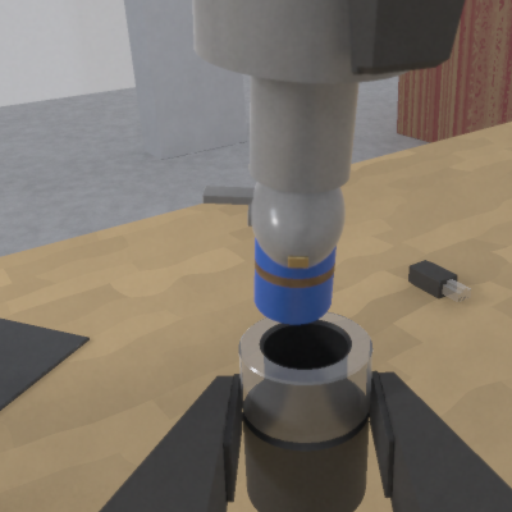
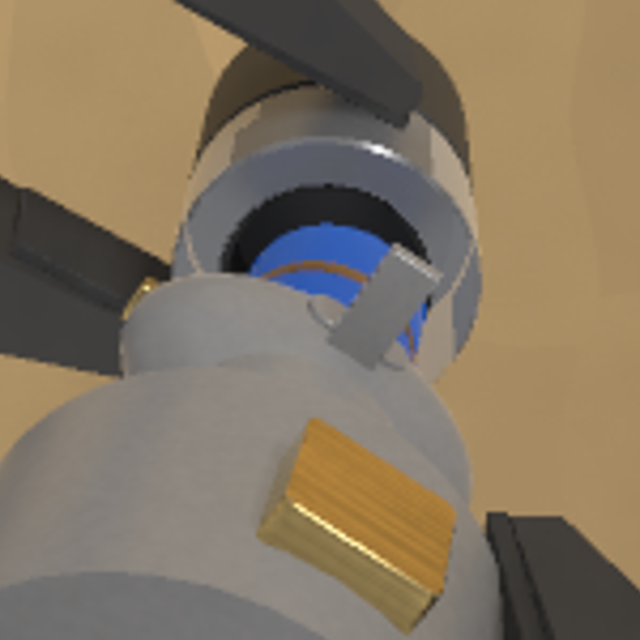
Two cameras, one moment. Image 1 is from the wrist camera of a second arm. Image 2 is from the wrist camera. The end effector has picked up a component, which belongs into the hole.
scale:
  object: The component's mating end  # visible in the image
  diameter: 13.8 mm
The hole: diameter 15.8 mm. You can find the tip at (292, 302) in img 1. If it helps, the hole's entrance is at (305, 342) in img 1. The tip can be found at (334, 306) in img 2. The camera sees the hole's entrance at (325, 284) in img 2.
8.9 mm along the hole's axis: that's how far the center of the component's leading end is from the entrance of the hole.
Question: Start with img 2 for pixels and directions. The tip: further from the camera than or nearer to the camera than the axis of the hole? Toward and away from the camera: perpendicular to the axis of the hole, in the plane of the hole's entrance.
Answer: nearer
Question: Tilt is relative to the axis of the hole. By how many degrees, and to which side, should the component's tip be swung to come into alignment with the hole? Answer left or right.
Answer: 6 degrees, left
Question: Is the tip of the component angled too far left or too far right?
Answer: Too far right
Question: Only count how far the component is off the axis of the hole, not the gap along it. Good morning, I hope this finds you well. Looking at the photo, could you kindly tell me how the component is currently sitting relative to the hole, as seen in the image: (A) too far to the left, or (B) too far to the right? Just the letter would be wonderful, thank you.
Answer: B
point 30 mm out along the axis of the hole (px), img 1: (305, 189)
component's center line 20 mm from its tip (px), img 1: (298, 201)
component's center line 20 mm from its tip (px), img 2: (293, 426)
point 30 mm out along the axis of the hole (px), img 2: (312, 465)
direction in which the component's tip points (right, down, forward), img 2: [0.19, -0.33, 0.92]
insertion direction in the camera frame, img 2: [0.08, -0.34, 0.94]
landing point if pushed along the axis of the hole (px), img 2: (336, 259)
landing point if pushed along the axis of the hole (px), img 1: (293, 344)
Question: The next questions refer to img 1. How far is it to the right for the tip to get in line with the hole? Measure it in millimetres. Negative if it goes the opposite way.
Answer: 2
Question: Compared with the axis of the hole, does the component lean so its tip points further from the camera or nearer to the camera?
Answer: further
